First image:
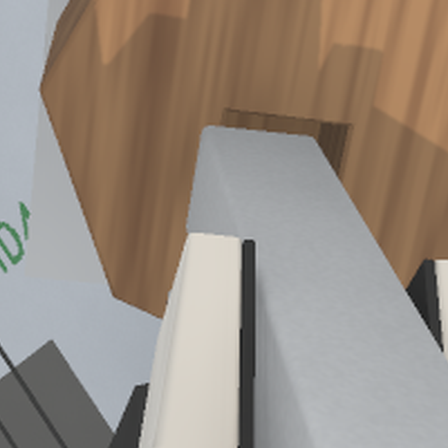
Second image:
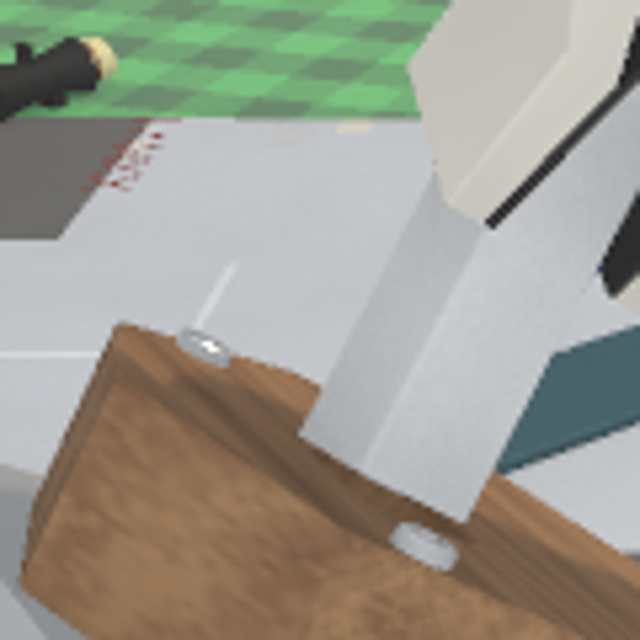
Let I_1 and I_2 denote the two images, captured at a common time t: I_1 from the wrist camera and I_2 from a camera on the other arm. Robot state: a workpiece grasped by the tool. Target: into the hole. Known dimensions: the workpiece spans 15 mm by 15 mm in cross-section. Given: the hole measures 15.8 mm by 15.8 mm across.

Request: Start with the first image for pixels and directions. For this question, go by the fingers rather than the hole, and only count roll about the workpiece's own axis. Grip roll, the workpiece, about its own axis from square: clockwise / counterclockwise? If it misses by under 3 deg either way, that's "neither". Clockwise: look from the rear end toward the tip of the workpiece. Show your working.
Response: Across its tip, its midline runs from [193, 179] to [307, 190]
Square in the fingers, that would run from [193, 179] to [307, 190]
So it's rolled about 0°
Answer: neither
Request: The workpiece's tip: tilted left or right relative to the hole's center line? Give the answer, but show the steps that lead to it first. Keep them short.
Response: Tip at [251, 185]
50 mm back along its center line: [337, 393]
If it were straight, that would be at [280, 442]
The difference has a component of 63.1 px right
At about 11.0 px/mm, that's 63.1 / 11.0 = 5.7 mm
Its rear end leans asin(5.7 / 50) = 7° that way, so its tip points left
Answer: left
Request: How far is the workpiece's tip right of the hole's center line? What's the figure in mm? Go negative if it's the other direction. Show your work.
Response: Tip at [251, 185], hole at [278, 175]
Gap along the axis ≈ 1.5 mm
Pushed straight in, it lands at [250, 179]
Its miss has a component of 28.5 px left
Scale that way ≈ 7.69 px/mm
Offset = 28.5 / 7.69 = 3.7 mm
Answer: -3.7
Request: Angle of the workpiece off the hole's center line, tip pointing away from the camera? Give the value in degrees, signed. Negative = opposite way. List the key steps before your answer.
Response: Tip at [251, 185]
50 mm back along its center line: [337, 393]
If it were straight, that would be at [280, 442]
The difference has a component of 35.8 px toward the camera
At about 8.71 px/mm, that's 35.8 / 8.71 = 4.1 mm
Its rear end leans asin(4.1 / 50) = 5° that way, so its tip points away from the camera
Answer: 5
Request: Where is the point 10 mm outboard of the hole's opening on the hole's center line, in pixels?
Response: [284, 212]
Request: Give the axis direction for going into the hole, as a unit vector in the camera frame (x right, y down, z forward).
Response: [-0.10, -0.44, 0.89]
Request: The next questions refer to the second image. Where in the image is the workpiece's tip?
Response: [381, 479]
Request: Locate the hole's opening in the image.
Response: [396, 497]
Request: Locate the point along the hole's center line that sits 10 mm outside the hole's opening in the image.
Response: [436, 417]
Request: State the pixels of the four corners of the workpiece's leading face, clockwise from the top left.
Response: [295, 433], [400, 485], [467, 526], [361, 473]
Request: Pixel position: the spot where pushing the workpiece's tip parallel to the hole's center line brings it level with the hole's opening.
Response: [375, 492]
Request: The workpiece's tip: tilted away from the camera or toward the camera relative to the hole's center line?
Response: toward
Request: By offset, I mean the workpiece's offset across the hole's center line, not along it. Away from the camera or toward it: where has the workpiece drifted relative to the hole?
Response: Toward it
